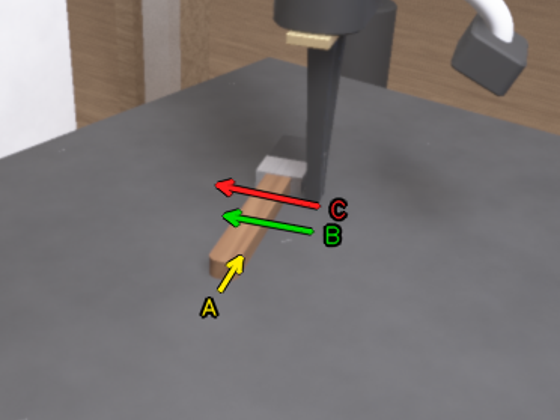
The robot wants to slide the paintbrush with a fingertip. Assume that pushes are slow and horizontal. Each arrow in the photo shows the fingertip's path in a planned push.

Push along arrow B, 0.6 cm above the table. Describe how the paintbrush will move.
It slides, and turns clockwise by about 20° (seen from above).
